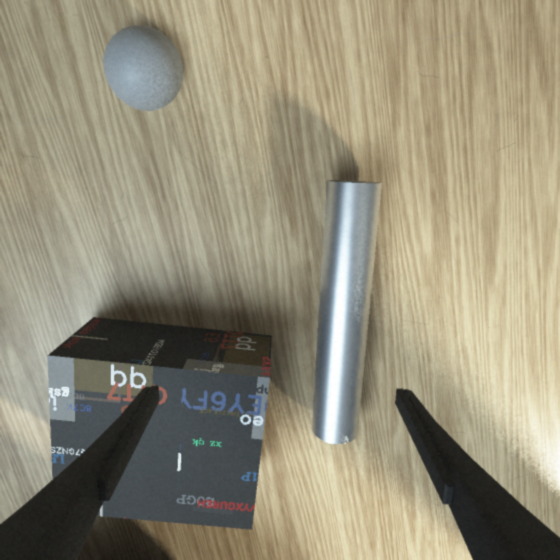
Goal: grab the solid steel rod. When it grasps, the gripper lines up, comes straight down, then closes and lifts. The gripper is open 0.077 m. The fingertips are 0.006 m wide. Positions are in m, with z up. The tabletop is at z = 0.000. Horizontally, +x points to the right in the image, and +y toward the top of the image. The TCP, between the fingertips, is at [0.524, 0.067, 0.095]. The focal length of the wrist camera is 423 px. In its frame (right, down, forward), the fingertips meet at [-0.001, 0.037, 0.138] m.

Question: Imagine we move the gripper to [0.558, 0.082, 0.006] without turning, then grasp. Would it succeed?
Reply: Yes.

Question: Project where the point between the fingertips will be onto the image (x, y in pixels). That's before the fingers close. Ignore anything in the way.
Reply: [344, 278]

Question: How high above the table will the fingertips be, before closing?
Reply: 0.006 m

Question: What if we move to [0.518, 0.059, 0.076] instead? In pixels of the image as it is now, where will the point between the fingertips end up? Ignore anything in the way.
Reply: [261, 386]

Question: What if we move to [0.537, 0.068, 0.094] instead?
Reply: [316, 389]
